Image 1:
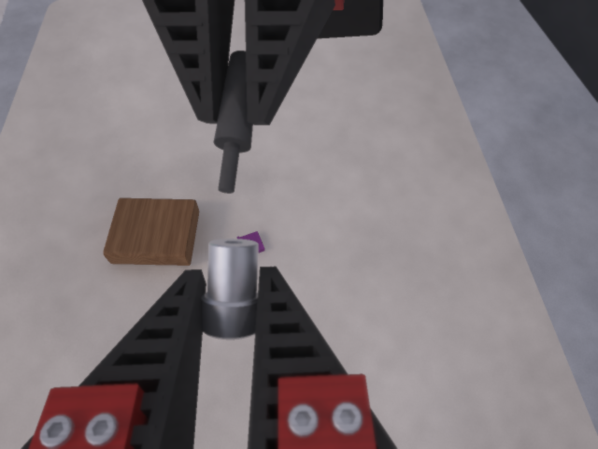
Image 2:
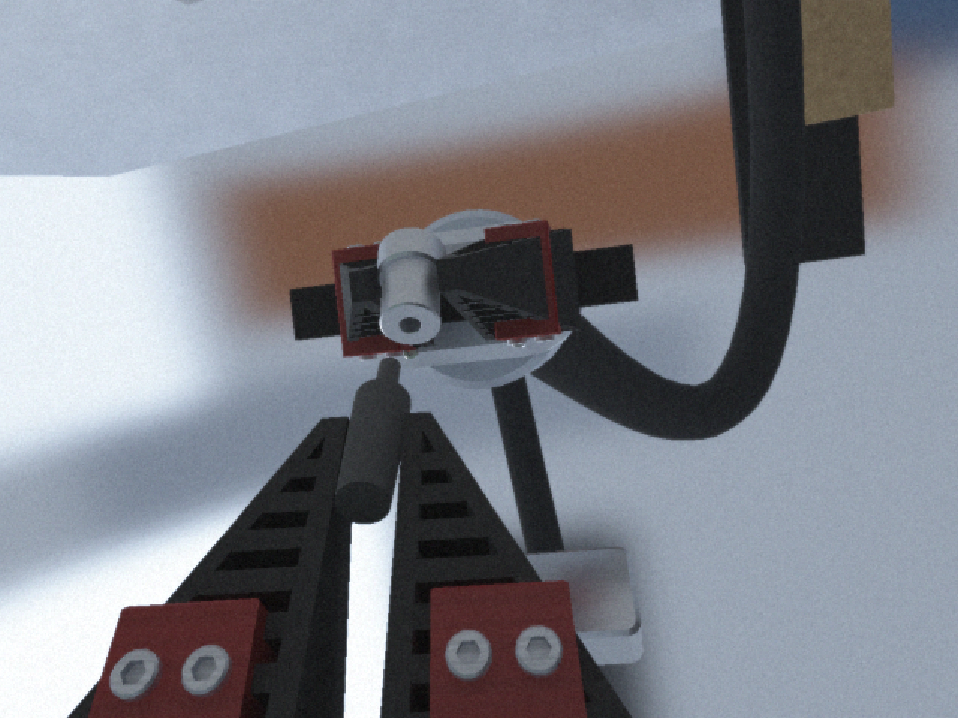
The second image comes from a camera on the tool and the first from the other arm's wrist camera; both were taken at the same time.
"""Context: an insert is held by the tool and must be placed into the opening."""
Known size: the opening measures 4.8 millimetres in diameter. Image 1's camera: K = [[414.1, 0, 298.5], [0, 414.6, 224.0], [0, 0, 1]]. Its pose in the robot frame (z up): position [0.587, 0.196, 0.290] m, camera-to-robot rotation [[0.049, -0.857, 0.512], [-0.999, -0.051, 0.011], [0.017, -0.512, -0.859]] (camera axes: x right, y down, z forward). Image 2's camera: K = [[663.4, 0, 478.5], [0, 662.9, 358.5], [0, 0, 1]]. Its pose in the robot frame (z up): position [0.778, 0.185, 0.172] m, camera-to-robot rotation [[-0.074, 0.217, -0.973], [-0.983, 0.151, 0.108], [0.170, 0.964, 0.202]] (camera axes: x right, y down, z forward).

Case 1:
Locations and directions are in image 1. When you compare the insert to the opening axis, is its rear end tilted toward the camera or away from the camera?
away
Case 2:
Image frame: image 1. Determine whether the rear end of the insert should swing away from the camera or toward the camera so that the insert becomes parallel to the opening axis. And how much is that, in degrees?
toward, 19.3°
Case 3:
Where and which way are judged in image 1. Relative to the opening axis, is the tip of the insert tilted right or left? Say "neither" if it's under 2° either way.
left
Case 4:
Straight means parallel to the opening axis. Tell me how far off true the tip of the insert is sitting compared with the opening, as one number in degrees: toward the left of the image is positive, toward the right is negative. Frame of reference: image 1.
5.6°
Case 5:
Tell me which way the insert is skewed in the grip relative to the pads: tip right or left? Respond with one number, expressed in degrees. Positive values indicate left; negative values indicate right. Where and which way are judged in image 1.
-0.6
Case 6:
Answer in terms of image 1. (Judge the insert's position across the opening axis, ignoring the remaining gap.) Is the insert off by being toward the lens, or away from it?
Away from the lens, 3.4 mm.
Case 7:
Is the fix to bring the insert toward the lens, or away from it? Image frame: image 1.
Toward the lens, 3.4 mm.
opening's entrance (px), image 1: [233, 242]
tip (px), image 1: [226, 191]
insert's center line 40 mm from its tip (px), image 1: [244, 61]
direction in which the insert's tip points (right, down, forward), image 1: [-0.09, 0.97, -0.23]
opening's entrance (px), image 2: [410, 325]
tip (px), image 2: [390, 366]
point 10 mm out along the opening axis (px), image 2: [408, 360]
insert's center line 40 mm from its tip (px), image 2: [363, 500]
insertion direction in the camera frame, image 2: [-0.04, -0.76, 0.65]
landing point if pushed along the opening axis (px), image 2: [392, 318]
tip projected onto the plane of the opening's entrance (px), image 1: [224, 240]
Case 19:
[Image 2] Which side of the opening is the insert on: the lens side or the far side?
the lens side
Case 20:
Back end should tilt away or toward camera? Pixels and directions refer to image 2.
away
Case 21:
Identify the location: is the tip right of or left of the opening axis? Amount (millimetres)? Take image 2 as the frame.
left, 3.8 mm
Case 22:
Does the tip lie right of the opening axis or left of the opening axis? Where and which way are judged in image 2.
left
